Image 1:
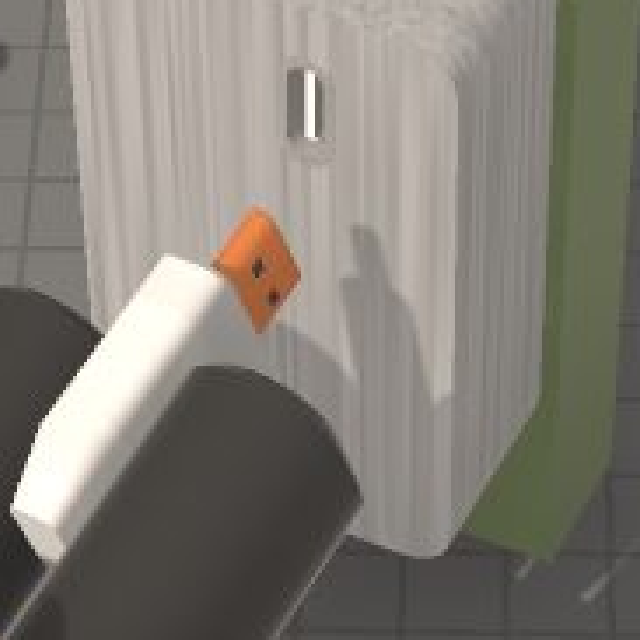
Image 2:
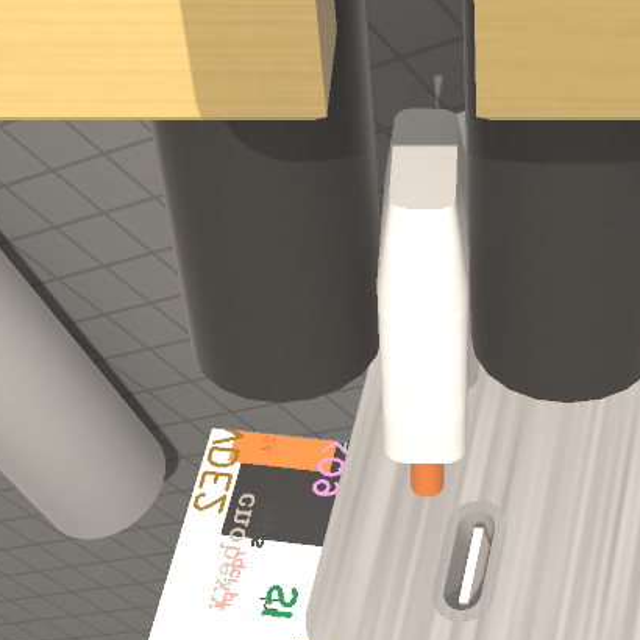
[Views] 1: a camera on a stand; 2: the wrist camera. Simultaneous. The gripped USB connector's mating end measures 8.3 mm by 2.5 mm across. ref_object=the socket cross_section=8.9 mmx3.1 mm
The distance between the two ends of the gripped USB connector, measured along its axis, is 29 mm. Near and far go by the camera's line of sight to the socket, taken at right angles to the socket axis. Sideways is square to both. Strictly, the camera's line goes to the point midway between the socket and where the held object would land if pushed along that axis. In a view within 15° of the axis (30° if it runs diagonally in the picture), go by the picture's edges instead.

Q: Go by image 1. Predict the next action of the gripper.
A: Tilt the gripped USB connector's tail end 16° toward the viewer, pivoting on its leading end. Turn it 11° clockwise, as seen from its tail end. Shift the gripped USB connector 3.8 mm to the left and 2.4 mm toward the viewer. Then slide it straight in.
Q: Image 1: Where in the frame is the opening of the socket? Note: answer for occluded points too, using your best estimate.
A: x=305, y=112
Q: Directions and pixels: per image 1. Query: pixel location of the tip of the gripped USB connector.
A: x=277, y=242
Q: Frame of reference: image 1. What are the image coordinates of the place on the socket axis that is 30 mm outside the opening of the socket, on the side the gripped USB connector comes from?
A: x=112, y=386
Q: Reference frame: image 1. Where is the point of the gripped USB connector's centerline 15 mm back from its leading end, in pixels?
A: x=164, y=400
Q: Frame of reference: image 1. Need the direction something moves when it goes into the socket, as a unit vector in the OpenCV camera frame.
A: [0.48, -0.71, 0.52]
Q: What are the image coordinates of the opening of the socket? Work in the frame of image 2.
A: x=469, y=560
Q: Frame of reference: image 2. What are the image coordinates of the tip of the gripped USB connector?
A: x=428, y=458
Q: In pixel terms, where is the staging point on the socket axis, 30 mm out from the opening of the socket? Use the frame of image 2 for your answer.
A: x=393, y=358
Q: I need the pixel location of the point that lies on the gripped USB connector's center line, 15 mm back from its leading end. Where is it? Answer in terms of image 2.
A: x=426, y=316
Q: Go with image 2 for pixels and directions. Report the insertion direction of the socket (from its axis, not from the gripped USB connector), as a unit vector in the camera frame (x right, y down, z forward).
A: [0.15, 0.51, 0.85]
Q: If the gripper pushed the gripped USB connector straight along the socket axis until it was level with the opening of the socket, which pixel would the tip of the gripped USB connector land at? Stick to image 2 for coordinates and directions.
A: x=450, y=515
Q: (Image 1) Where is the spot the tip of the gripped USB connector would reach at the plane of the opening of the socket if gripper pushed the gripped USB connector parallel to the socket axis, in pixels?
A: x=335, y=159
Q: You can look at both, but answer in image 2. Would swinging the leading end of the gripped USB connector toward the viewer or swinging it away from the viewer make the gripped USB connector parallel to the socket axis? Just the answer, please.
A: away
